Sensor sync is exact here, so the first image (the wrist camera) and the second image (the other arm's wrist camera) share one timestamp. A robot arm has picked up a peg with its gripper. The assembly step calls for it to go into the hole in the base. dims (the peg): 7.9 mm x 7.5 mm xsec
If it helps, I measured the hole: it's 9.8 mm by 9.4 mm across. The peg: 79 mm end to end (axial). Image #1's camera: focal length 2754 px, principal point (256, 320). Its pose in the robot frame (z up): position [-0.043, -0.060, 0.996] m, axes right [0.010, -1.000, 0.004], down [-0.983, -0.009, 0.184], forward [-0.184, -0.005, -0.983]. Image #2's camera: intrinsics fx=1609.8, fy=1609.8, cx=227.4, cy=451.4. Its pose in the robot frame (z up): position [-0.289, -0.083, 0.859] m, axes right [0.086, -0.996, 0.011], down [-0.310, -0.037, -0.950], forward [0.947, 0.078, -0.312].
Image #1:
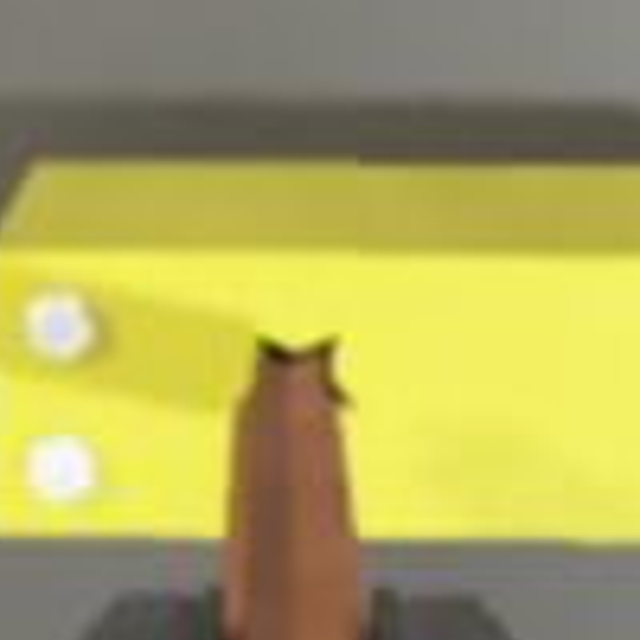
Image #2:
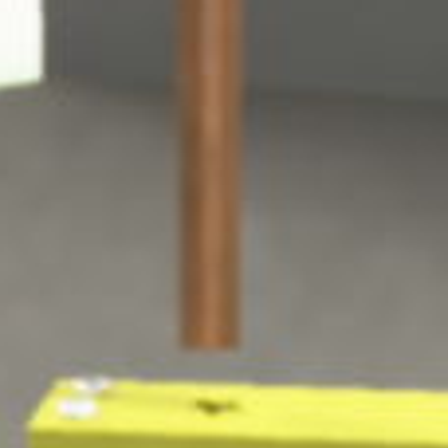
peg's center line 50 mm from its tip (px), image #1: (292, 582)
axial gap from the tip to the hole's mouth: 7.8 mm
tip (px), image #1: (286, 397)
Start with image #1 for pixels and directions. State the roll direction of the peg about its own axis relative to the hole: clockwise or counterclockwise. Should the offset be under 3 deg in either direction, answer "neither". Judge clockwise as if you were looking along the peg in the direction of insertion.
neither
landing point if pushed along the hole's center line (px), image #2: (209, 404)
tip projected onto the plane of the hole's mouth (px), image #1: (285, 375)
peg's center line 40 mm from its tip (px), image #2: (210, 33)
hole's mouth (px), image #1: (296, 387)
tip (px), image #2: (209, 347)
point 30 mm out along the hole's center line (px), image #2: (217, 179)
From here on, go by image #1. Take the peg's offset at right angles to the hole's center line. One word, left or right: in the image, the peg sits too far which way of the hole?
left
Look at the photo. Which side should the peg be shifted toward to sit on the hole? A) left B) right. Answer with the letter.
B
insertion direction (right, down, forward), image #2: [-0.01, 0.95, 0.31]
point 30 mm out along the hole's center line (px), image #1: (305, 487)
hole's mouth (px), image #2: (215, 406)
